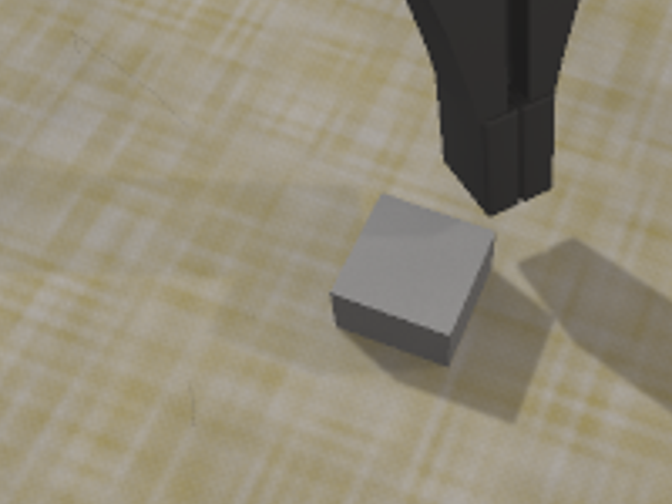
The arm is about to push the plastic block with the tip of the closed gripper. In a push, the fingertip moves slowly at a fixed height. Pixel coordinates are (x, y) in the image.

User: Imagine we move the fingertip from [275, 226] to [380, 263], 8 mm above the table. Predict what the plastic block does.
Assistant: It slides along with almost no turn.
